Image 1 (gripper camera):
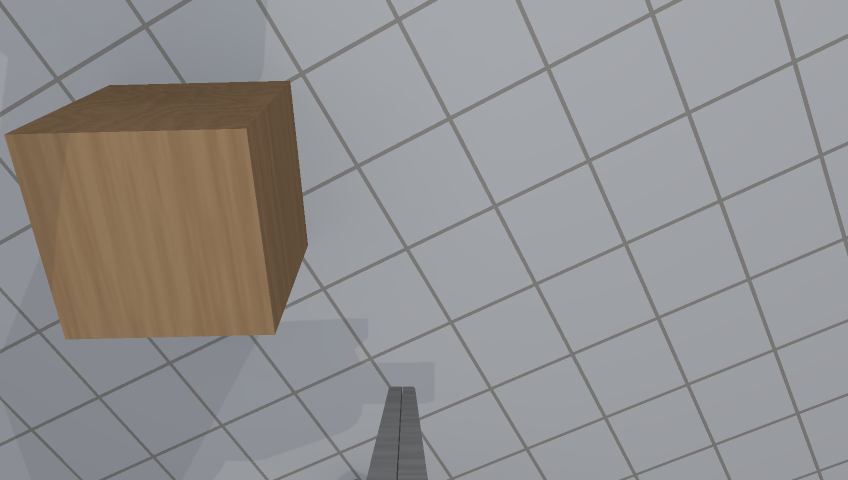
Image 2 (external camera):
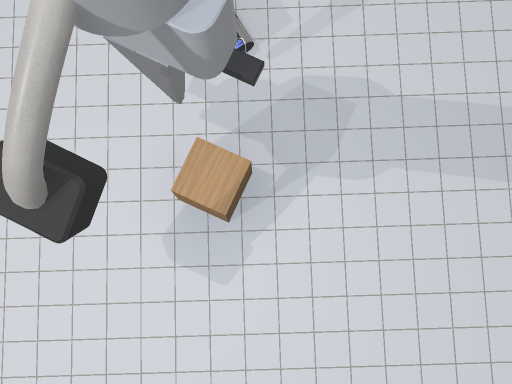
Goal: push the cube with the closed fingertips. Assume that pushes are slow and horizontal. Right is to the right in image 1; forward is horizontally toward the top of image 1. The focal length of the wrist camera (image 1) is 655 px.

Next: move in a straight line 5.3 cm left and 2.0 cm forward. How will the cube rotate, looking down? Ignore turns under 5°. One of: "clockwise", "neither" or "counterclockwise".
clockwise

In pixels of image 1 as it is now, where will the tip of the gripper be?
[78, 298]

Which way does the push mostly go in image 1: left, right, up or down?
left

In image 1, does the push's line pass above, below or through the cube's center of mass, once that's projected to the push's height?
Below it
